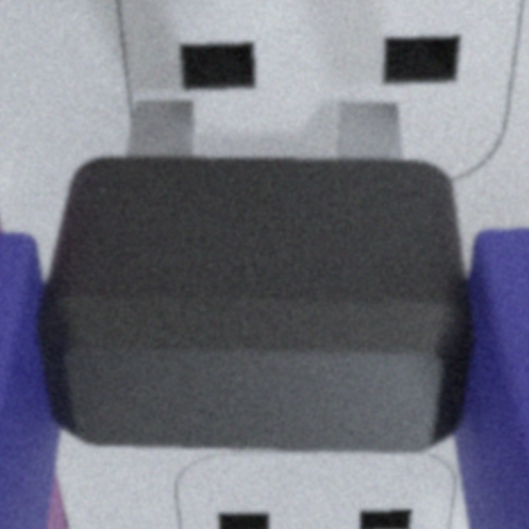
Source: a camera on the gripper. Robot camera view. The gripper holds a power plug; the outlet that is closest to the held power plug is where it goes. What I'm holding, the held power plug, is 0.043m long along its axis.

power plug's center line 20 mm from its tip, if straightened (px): (268, 228)
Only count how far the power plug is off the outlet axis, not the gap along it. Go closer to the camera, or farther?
Closer.
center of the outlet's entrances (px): (319, 63)
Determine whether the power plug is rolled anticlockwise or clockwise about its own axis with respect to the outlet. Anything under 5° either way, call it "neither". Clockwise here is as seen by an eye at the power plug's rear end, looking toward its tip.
neither
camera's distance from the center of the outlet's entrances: 13.4 cm
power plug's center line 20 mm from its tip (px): (260, 228)
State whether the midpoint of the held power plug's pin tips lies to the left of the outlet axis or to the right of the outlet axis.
left
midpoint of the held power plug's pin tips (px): (266, 114)
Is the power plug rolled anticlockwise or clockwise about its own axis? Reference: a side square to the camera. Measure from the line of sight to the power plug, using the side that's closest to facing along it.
anticlockwise
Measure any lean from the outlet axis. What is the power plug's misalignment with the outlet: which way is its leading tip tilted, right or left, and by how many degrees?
Right, 2.2 degrees
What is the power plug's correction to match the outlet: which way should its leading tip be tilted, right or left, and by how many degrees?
Left, 2.2 degrees
